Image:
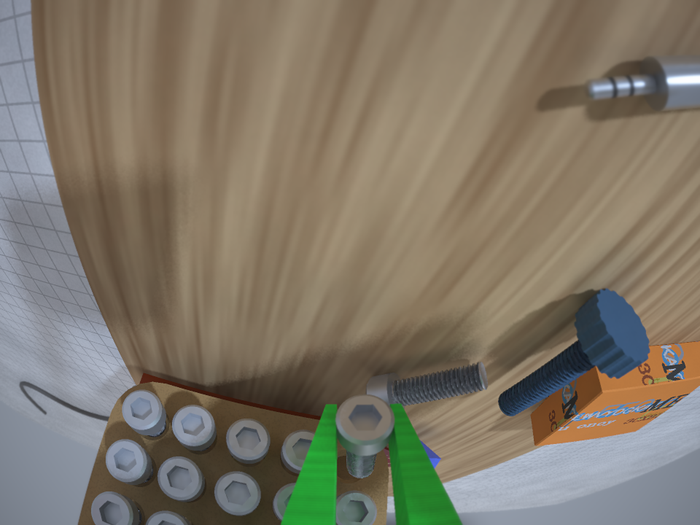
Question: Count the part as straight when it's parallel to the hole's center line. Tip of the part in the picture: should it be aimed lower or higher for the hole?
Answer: higher
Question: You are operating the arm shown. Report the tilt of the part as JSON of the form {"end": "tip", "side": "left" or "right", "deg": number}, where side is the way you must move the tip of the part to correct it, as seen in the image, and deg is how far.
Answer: {"end": "tip", "side": "left", "deg": 13}
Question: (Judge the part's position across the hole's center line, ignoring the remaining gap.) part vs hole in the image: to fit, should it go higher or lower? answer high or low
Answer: high
